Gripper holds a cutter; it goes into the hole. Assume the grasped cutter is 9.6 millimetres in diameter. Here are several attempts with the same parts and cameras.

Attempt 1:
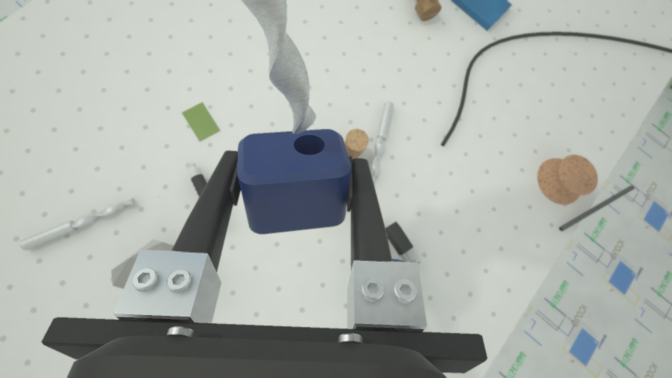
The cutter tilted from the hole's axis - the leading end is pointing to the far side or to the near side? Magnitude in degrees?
16 degrees to the far side
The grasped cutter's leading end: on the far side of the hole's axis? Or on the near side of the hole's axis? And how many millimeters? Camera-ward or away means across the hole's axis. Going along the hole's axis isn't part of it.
0.5 mm to the near side

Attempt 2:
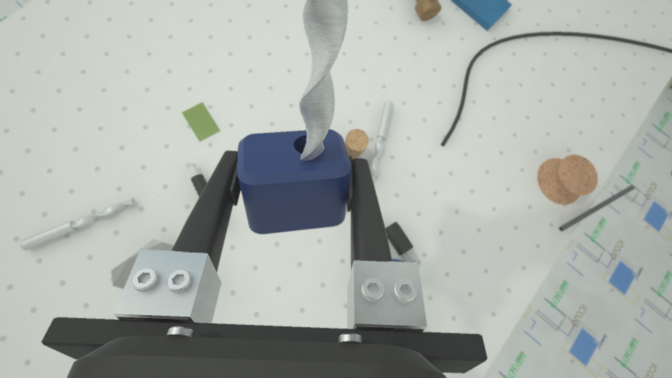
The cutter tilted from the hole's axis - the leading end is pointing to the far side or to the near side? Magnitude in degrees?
6 degrees to the far side
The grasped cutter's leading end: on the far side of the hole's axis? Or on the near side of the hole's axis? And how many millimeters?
4.7 mm to the near side

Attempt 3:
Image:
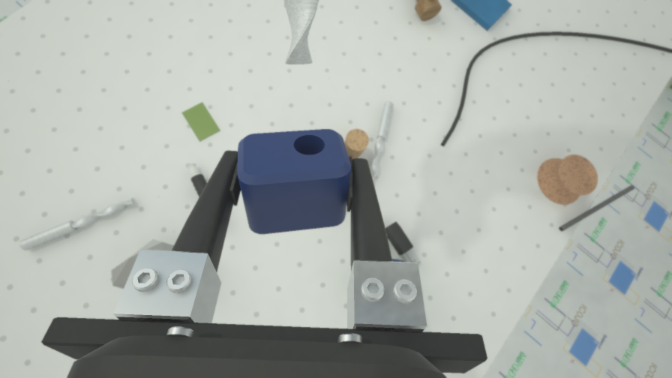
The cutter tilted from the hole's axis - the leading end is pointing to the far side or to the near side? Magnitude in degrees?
19 degrees to the near side
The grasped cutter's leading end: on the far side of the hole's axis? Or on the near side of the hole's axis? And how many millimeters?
3.6 mm to the far side

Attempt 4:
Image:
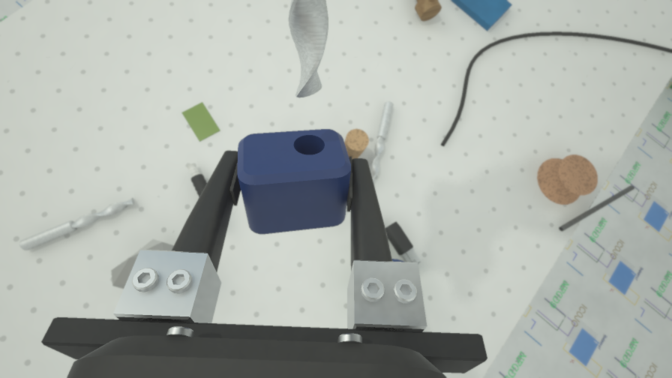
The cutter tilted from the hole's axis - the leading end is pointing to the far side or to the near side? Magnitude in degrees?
0 degrees
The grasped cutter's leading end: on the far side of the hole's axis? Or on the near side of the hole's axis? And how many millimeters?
0.0 mm

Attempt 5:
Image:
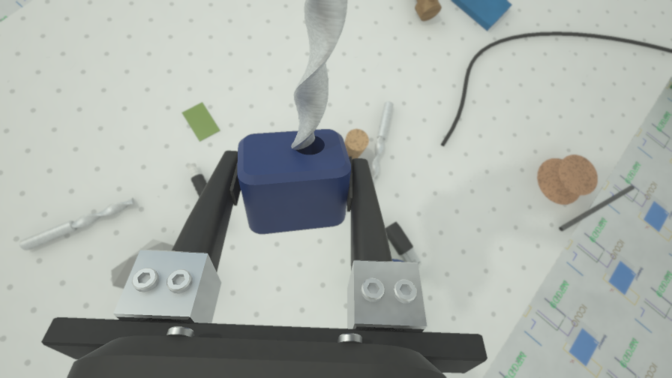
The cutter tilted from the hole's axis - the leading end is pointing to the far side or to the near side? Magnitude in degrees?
6 degrees to the far side
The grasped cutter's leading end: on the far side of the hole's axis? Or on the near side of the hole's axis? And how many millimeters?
0.1 mm to the far side

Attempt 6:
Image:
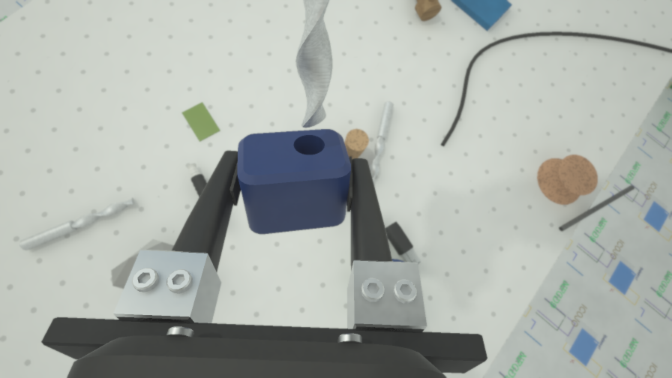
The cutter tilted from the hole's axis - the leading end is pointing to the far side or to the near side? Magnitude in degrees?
2 degrees to the far side
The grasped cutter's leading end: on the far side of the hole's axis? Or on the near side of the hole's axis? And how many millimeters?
0.1 mm to the near side

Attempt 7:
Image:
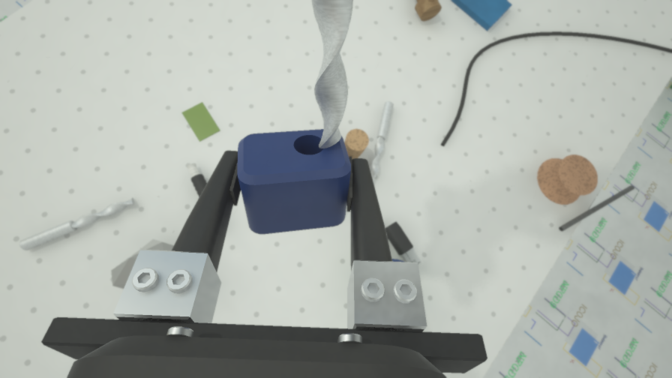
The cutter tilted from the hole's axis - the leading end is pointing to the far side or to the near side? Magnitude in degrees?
1 degree to the far side
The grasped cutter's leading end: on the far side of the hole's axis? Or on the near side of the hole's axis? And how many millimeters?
1.1 mm to the far side

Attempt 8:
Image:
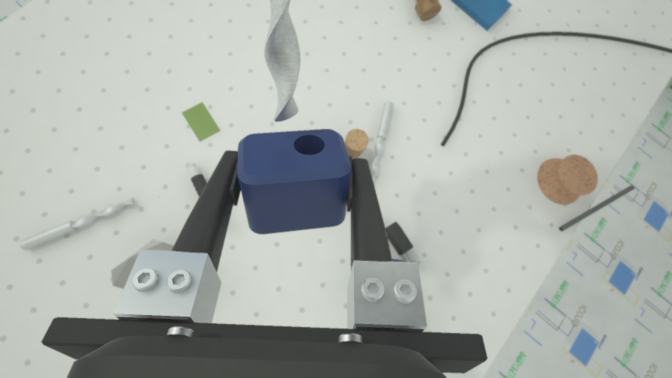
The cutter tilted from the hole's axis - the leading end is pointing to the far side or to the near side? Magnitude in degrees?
0 degrees
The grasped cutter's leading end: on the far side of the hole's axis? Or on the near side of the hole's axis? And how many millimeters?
4.5 mm to the far side
